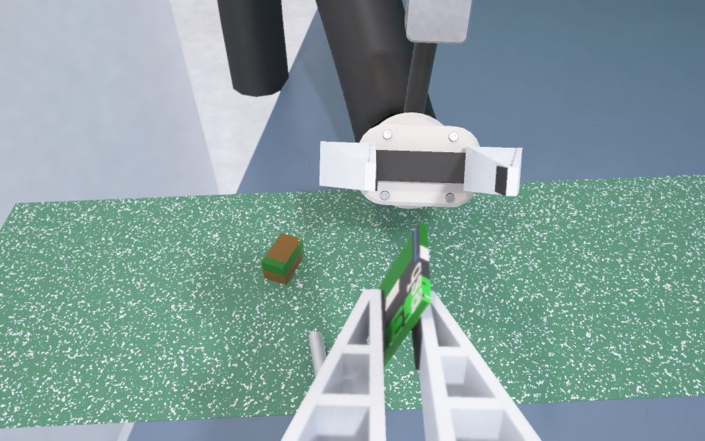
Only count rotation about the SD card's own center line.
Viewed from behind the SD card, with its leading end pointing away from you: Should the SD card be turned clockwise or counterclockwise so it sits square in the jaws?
counterclockwise

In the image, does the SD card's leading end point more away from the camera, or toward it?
away
